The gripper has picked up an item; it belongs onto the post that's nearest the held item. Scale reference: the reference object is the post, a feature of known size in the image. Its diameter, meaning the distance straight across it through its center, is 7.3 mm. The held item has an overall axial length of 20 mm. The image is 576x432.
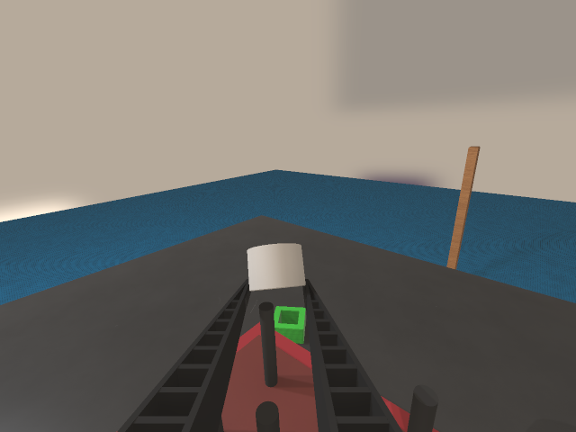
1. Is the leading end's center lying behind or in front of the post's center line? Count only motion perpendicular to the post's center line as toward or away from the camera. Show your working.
Leading end at (277, 288), post at (266, 306)
Gap along the axis ≈ 8.0 mm
Pushed straight on, it lands at (278, 301)
Its miss has a component of 3.6 px away from the viewer
Scale that way ≈ 1.24 px/mm
Offset = 3.6 / 1.24 = 2.9 mm
Answer: behind

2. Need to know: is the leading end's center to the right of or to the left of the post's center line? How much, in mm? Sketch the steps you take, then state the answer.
Leading end at (277, 288), post at (266, 306)
Gap along the axis ≈ 8.0 mm
Pushed straight on, it lands at (278, 301)
Its miss has a component of 12.6 px to the right
Scale that way ≈ 1.97 px/mm
Offset = 12.6 / 1.97 = 6.4 mm
Answer: right, 6.4 mm

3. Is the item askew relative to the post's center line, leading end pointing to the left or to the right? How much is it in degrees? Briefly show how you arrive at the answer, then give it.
Leading end at (277, 288)
20 mm back along its center line: (274, 249)
If it were straight, that would be at (275, 252)
The difference has a component of 0.8 px to the left
At about 1.99 px/mm, that's 0.8 / 1.99 = 0.4 mm
Its tail end leans asin(0.4 / 20) = 1° that way, so its leading end points to the right
Answer: right, 1°

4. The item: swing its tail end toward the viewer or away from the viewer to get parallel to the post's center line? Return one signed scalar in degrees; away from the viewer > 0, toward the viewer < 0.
-34
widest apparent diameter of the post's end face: 15 px
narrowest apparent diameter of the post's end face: 9 px
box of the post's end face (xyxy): [258, 301, 273, 311]
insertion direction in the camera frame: [0.03, 0.95, 0.32]
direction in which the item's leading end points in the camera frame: [0.10, 0.96, -0.27]
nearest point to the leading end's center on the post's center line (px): (265, 292)
